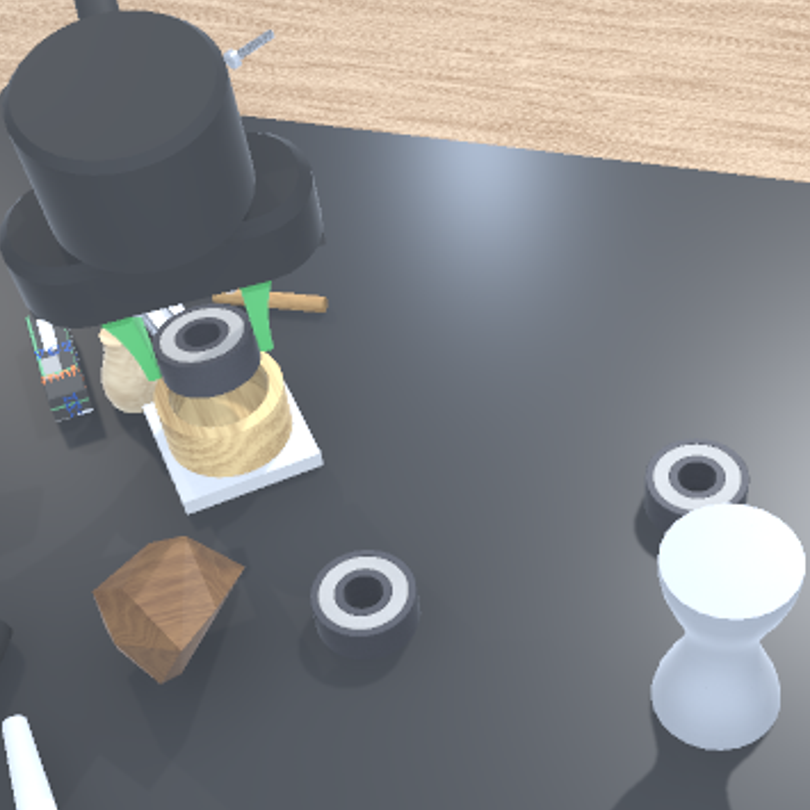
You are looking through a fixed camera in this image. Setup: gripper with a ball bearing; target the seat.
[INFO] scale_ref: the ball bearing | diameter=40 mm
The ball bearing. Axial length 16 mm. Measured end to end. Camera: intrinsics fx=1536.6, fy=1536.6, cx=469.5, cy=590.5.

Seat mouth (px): [218, 389]
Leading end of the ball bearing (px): [211, 365]
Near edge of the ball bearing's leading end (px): [220, 395]
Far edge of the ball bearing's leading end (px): [204, 337]
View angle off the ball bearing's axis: 54 degrees
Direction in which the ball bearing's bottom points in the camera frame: [0.13, 0.67, 0.73]
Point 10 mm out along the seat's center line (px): [213, 371]
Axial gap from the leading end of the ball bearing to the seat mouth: 8 mm
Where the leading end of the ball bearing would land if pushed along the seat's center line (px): [216, 379]
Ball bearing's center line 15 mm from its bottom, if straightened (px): [204, 338]
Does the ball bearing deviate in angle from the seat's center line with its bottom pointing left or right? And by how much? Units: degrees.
Right, 2 degrees
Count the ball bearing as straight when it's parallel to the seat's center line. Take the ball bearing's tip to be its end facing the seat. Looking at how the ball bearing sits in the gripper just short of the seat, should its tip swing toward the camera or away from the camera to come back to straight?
Its tip should swing 7° away from the camera.
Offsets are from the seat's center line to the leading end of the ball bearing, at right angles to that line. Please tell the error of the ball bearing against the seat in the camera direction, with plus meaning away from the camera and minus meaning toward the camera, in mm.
+5 mm
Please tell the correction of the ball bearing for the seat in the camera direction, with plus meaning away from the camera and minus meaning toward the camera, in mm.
-5 mm
